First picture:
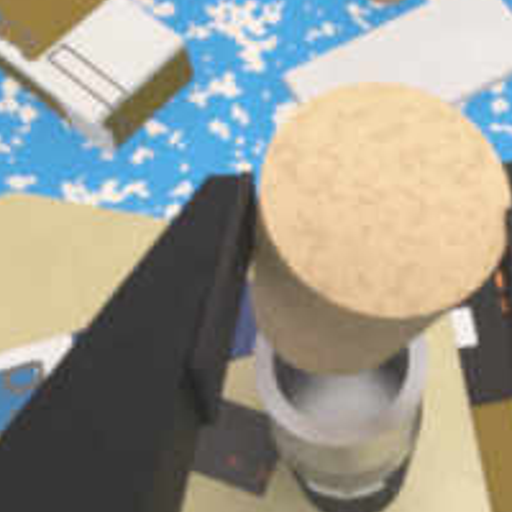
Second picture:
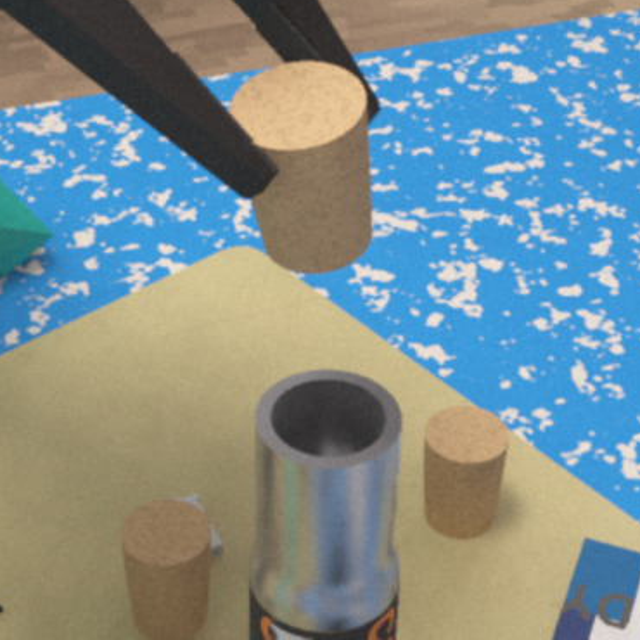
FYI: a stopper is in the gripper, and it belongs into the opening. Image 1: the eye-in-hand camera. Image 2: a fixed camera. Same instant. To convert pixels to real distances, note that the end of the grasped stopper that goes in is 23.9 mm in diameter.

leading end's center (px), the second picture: [317, 235]
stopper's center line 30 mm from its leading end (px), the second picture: [299, 119]

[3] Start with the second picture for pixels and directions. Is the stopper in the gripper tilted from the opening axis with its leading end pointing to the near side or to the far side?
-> far side

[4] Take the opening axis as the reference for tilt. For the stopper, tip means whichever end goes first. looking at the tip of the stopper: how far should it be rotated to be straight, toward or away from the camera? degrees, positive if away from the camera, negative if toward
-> -9°
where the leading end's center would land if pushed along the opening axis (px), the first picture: [342, 376]
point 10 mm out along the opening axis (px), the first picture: [339, 342]
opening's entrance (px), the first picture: [341, 357]
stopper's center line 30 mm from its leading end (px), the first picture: [382, 206]
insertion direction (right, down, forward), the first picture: [-0.05, 0.41, 0.91]
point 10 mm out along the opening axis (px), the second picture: [329, 381]

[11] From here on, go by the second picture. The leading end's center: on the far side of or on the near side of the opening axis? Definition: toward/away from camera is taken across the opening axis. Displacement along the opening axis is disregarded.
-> far side

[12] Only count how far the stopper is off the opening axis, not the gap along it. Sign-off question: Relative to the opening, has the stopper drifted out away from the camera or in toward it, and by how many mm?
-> Out away from the camera, 1.9 mm
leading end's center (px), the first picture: [334, 295]
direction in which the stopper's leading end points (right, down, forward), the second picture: [0.13, 0.73, 0.67]
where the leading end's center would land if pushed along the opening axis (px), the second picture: [314, 410]
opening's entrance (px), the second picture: [328, 417]

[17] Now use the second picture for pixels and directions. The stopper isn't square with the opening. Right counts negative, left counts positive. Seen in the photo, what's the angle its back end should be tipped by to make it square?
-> -7°

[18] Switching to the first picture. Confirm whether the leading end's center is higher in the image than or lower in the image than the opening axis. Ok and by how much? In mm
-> lower, 3.6 mm
